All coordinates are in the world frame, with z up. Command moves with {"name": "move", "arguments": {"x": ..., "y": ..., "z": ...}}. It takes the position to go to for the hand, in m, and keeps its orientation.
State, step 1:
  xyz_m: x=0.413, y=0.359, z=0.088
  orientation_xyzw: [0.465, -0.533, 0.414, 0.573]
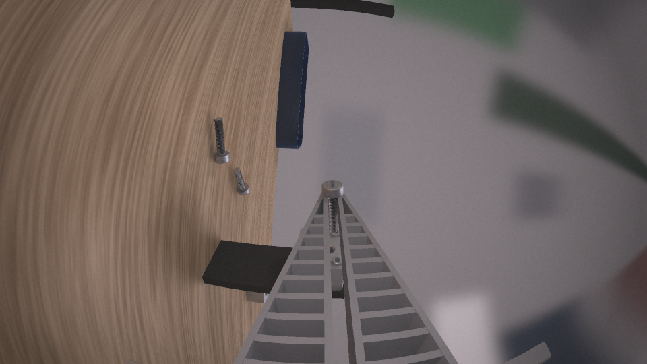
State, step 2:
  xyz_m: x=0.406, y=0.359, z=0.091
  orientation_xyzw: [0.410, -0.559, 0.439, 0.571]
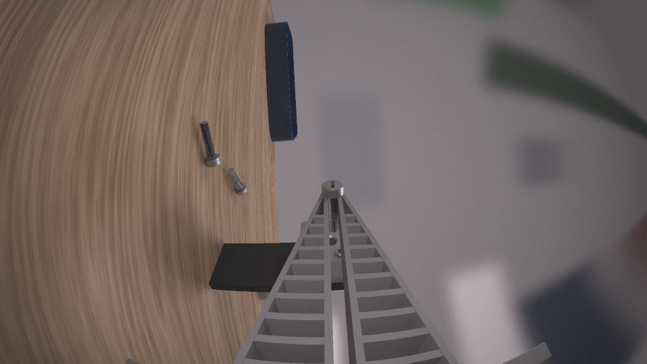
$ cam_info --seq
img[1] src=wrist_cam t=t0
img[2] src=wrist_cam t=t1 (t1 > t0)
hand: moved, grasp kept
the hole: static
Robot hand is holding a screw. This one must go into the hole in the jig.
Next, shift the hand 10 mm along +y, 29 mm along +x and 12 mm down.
{"name": "move", "arguments": {"x": 0.435, "y": 0.369, "z": 0.079}}
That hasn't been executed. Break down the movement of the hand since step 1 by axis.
x=-0.007, y=0.000, z=0.003
